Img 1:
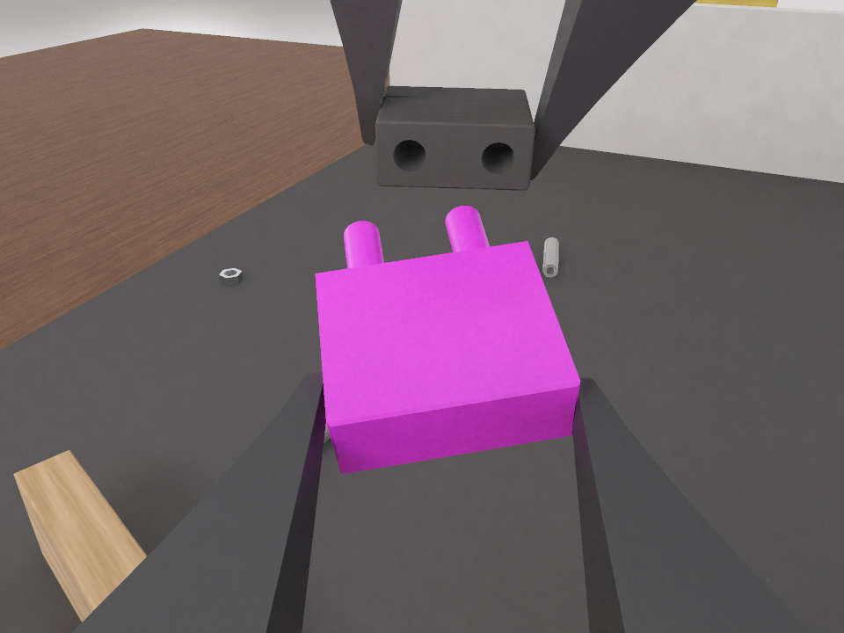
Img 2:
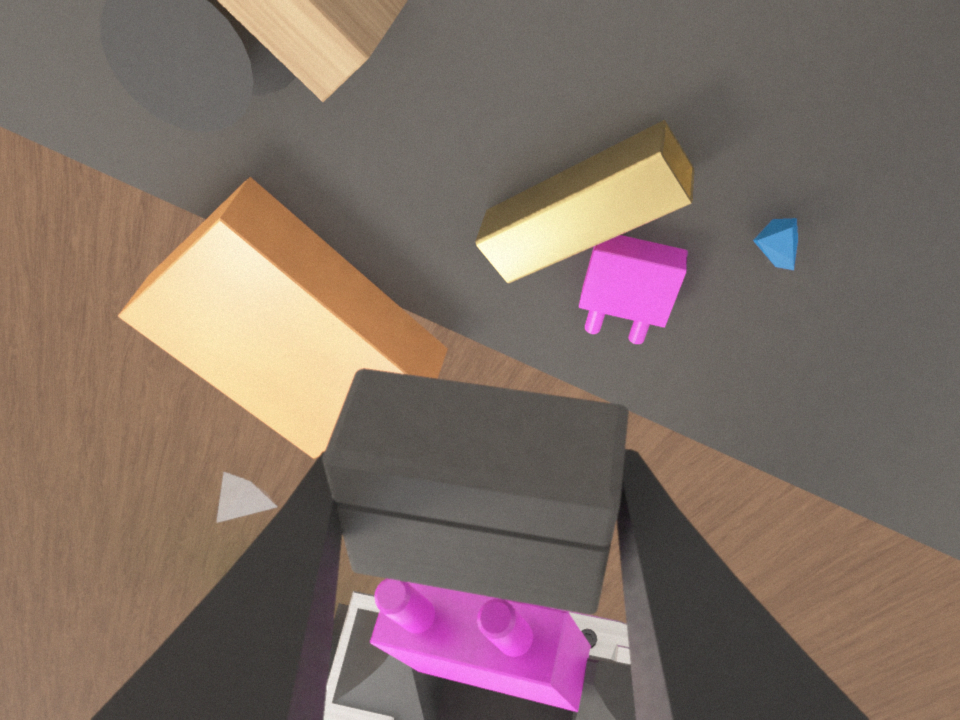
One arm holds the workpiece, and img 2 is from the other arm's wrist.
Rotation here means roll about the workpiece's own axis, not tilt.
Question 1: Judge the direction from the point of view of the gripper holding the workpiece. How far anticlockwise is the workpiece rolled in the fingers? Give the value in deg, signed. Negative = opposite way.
+3

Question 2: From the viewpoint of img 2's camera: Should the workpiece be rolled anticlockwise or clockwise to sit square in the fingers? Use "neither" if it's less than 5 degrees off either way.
neither

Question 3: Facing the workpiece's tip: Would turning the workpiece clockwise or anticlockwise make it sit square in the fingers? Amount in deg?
3 degrees anticlockwise

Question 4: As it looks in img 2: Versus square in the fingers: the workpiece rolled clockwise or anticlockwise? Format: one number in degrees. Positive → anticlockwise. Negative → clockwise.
-3
